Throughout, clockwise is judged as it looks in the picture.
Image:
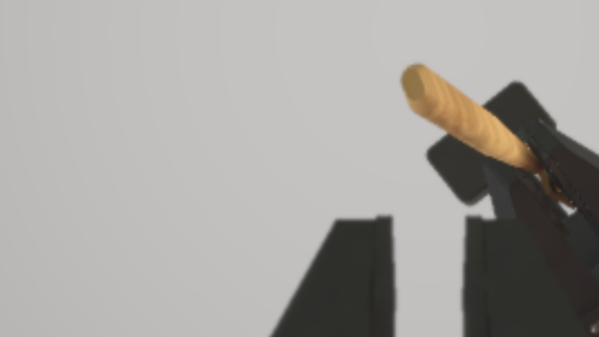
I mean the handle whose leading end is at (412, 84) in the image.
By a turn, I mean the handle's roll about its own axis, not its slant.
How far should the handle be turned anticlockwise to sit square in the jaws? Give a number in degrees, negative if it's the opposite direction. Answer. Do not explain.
16
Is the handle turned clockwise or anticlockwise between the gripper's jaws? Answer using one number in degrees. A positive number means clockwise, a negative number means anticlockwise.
16
